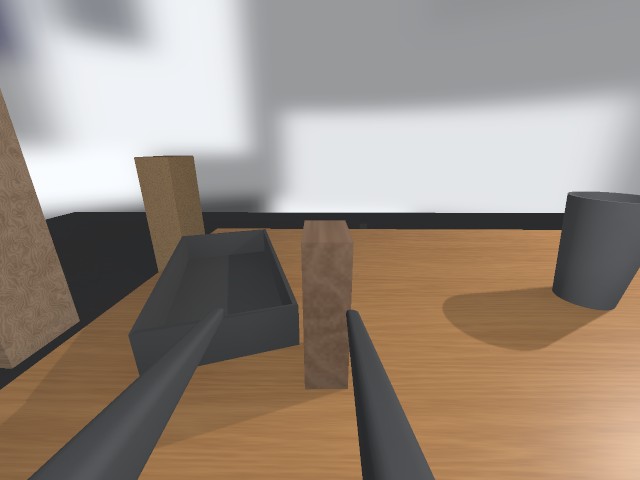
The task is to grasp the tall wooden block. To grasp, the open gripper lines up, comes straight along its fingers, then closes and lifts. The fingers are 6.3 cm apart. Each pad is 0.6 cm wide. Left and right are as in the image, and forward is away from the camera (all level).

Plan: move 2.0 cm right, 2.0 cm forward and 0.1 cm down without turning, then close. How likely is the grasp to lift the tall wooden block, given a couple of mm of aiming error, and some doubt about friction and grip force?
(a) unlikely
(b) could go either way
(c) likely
b
